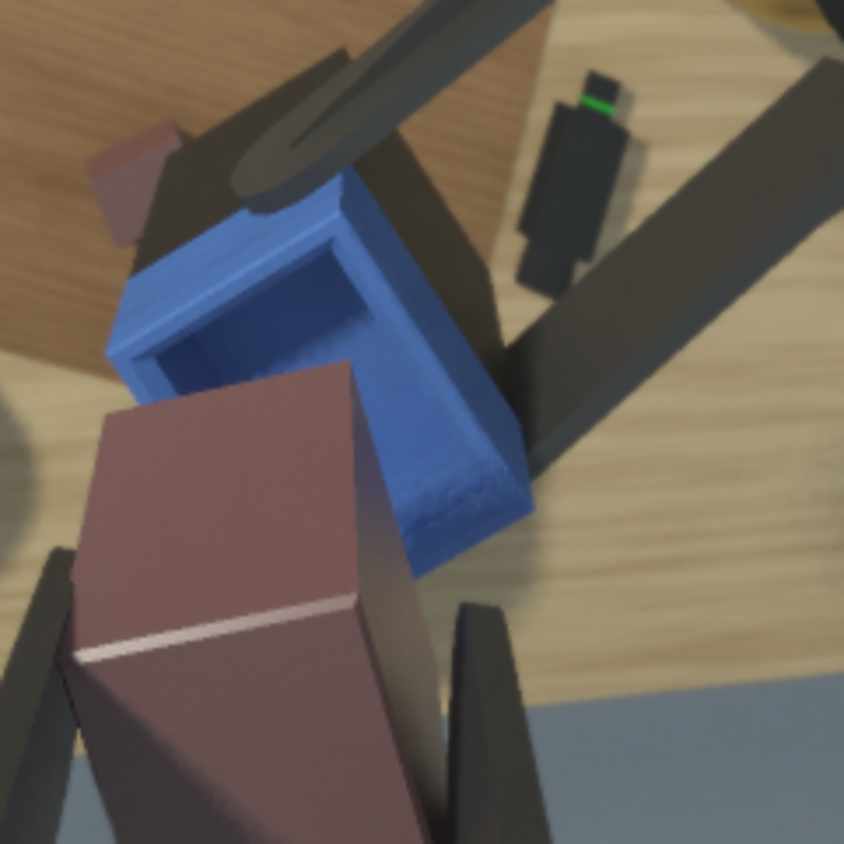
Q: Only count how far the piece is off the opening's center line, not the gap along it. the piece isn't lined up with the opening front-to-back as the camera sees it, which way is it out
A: forward, toward the camera
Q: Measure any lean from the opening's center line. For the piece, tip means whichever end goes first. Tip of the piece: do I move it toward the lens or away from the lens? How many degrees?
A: Away from the lens, 5.6°
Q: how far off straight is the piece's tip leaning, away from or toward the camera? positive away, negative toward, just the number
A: -5.6°
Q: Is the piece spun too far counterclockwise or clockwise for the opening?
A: Clockwise
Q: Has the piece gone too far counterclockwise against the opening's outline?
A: No
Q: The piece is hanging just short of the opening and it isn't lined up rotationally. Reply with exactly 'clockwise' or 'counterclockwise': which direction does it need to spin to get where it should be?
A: counterclockwise
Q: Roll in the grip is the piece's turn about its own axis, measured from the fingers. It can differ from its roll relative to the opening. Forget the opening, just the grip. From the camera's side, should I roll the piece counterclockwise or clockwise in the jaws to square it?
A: clockwise
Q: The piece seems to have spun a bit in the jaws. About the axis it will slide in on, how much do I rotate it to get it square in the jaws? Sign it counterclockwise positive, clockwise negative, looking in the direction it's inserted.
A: -19.4°
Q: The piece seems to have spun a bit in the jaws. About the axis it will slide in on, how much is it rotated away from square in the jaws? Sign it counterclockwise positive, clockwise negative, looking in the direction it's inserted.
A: 19.4°
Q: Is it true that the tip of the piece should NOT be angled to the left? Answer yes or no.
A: yes
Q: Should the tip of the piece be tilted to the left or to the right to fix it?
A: The tip should be tilted to the right.
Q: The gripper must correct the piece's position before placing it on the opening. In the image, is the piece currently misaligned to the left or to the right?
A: To the left
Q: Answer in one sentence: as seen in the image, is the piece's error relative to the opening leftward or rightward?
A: Its error is leftward.
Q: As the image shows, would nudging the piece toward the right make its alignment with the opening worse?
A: No
